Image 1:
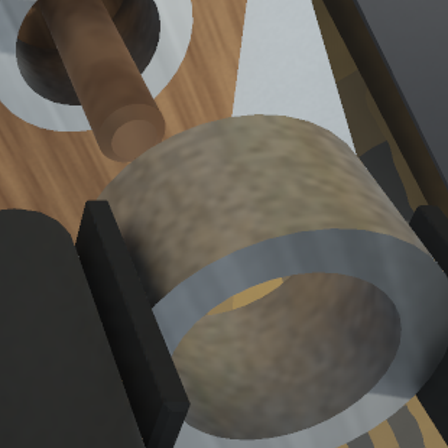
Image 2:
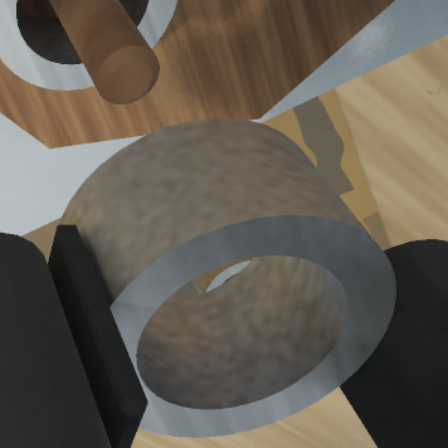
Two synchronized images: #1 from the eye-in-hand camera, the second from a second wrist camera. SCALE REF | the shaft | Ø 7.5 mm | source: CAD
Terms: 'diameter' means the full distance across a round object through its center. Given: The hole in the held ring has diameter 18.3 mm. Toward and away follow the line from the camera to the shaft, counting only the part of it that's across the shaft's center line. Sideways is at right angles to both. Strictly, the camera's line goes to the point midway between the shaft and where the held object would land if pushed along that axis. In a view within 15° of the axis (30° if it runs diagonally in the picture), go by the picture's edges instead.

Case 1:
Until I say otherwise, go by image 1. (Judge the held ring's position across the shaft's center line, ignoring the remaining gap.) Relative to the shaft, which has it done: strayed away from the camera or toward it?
toward
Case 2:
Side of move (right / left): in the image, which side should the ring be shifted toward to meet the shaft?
Left
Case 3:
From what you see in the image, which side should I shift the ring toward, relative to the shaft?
The left
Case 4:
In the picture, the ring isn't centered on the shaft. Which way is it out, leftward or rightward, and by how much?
Rightward, 2.9 mm
